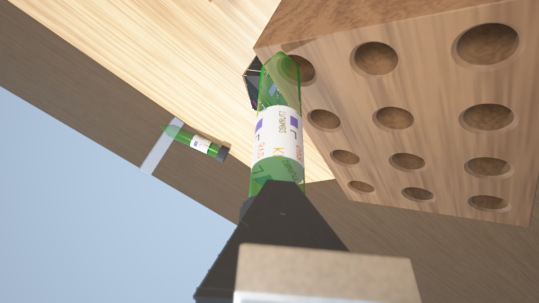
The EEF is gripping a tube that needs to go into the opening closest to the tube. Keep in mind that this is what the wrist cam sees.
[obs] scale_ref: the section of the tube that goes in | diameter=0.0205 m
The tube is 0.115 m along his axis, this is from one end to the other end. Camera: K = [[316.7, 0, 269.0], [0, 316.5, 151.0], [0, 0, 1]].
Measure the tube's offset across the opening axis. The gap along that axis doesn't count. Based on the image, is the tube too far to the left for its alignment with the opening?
Yes

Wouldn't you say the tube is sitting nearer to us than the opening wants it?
Yes

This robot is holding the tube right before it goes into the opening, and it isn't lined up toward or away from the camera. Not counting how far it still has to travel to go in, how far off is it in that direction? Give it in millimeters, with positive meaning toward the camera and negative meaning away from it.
+8 mm

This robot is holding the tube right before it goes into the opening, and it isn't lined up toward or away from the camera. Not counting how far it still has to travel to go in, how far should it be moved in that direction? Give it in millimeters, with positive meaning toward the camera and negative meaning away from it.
-8 mm

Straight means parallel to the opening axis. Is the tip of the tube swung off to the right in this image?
No.

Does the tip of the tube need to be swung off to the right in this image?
Yes.

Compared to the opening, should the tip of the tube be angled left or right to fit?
Right.

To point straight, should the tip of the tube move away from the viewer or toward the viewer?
toward
